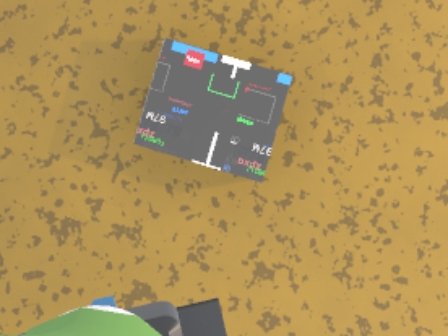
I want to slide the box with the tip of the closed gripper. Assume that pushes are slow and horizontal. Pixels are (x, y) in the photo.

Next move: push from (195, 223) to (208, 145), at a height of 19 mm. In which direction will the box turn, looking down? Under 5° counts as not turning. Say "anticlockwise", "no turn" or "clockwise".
no turn
